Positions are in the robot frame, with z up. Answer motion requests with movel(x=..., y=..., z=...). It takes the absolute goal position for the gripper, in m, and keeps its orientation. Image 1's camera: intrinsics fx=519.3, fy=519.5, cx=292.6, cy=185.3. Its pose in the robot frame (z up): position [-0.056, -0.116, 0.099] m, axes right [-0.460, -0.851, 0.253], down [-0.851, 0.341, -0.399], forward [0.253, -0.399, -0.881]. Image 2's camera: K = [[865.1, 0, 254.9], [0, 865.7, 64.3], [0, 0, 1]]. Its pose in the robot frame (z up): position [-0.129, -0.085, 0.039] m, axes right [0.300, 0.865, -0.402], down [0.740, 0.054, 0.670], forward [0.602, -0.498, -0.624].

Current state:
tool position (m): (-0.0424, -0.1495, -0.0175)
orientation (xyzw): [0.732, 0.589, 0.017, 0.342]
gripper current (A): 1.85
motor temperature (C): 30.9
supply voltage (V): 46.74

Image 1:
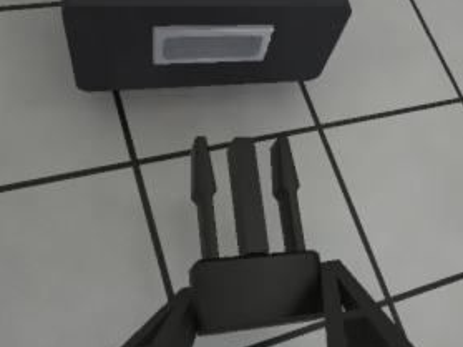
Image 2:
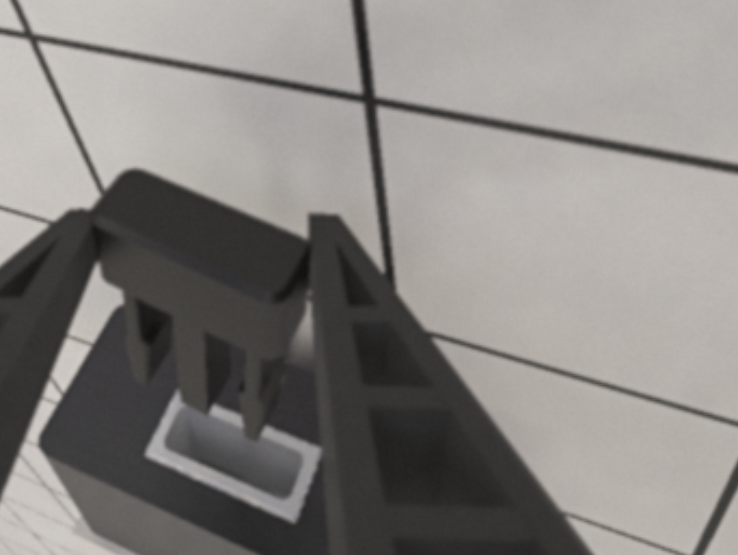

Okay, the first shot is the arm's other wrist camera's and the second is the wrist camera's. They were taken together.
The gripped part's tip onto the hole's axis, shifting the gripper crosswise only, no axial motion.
movel(x=-0.0422, y=-0.1486, z=-0.0196)
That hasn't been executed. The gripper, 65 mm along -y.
movel(x=-0.0424, y=-0.2145, z=-0.0175)
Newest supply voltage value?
46.74 V
